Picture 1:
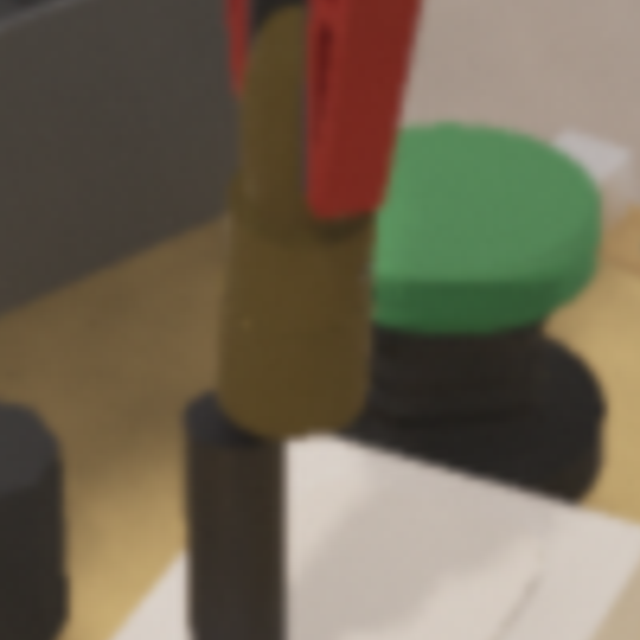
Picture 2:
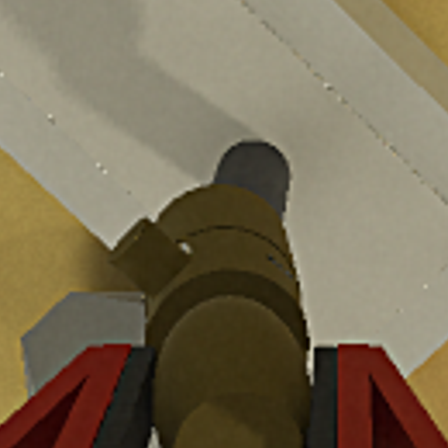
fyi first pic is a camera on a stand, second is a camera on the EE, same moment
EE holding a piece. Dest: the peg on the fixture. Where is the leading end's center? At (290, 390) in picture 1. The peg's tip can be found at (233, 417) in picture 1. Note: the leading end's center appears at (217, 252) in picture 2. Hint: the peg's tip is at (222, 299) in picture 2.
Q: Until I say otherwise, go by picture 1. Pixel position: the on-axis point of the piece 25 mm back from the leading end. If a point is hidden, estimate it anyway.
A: (300, 231)
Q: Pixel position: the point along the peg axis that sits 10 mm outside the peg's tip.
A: (232, 349)
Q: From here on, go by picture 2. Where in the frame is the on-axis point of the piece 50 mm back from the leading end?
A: (236, 436)
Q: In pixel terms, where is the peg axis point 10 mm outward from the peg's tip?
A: (214, 330)
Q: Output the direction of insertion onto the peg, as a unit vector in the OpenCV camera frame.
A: [0.01, -0.21, 0.98]
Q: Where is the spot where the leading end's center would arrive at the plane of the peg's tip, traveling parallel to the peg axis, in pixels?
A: (219, 246)
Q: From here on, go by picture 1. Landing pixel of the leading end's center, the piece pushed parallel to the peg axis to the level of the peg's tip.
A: (290, 404)
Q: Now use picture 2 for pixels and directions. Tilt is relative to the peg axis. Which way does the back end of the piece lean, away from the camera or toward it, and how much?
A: Toward the camera, 3 degrees.
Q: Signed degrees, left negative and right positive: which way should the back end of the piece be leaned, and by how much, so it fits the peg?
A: -7°
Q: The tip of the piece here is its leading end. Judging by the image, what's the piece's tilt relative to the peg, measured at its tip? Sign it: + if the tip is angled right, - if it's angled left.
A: -7°
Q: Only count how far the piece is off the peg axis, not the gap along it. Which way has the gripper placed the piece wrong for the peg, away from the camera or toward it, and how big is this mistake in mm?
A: Toward the camera, 7.0 mm.
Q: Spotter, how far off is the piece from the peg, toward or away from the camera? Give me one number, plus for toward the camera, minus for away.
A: +7.0 mm
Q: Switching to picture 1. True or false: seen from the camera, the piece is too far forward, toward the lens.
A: False
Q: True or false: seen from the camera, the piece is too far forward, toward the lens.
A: False
